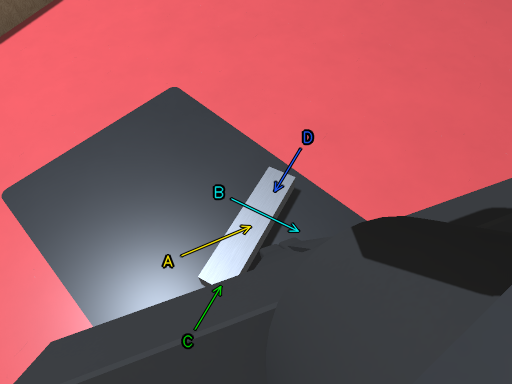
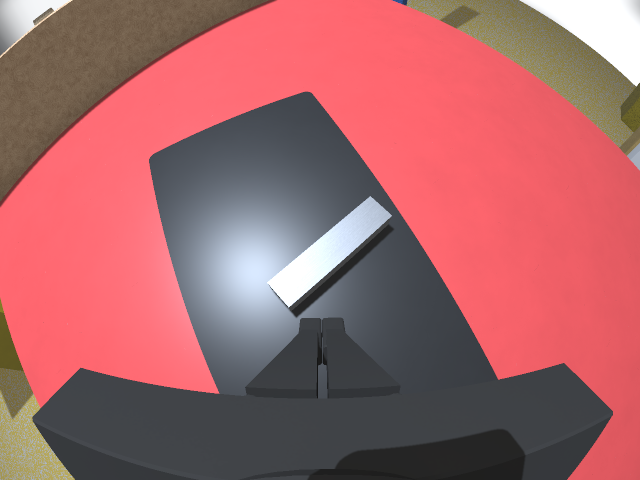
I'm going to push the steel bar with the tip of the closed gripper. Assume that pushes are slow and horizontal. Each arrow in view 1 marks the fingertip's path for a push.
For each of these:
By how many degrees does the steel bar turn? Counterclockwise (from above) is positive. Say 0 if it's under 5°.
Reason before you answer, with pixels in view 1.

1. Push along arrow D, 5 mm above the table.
Center of mass: (251, 227)
Path: (300, 149) to (275, 191)
The line of the push goes through the center of mass.
That leaves almost no lever to turn it.
Answer: 0
